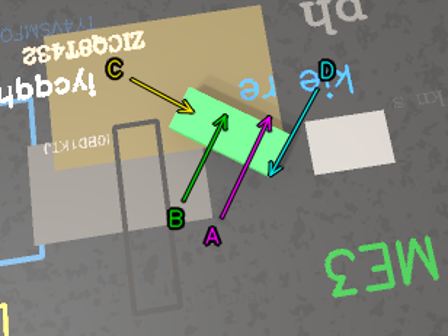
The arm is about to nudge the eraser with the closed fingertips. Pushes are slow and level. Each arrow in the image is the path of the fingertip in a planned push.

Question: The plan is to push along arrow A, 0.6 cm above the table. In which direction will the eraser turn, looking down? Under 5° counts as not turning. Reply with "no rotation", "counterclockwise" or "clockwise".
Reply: counterclockwise
